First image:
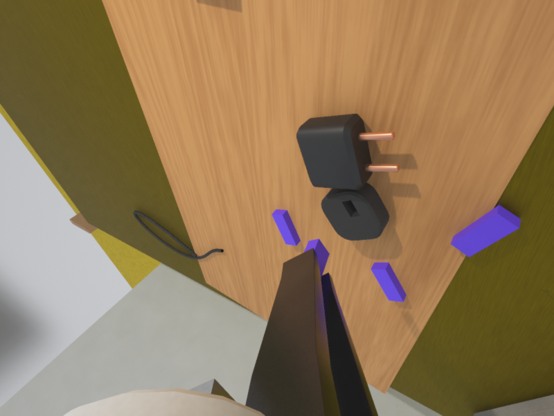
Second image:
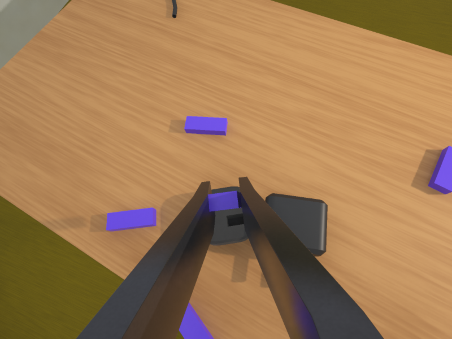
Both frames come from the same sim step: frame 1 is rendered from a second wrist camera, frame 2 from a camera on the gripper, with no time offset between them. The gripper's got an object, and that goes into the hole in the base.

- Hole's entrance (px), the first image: [350, 208]
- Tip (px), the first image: [319, 247]
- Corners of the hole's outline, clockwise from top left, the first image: [341, 202], [350, 200], [360, 215], [350, 217]
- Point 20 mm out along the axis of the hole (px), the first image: [336, 228]
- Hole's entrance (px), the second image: [236, 219]
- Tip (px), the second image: [232, 202]
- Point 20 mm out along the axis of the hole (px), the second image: [234, 213]
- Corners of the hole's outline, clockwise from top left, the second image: [226, 215], [244, 212], [246, 223], [227, 226]
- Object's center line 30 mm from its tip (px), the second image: [224, 201]
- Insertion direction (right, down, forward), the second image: [0.07, 0.36, 0.93]
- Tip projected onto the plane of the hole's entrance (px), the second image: [236, 215]
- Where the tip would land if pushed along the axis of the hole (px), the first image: [346, 209]
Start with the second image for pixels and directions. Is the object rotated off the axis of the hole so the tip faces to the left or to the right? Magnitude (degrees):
Right, 3.0°
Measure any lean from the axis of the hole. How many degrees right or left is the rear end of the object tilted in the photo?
3.0° left.
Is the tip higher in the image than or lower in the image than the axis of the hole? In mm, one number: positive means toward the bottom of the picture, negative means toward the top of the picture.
-3.0
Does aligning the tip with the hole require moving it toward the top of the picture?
No
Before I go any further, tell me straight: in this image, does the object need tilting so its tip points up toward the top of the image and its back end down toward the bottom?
No
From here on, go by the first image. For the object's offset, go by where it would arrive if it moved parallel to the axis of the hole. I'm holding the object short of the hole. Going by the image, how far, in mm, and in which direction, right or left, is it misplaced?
2.0 mm, left
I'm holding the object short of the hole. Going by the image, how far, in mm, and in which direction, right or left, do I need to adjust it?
2.0 mm, right
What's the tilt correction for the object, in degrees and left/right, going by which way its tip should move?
11.1° right
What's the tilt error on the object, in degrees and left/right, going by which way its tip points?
11.1° left
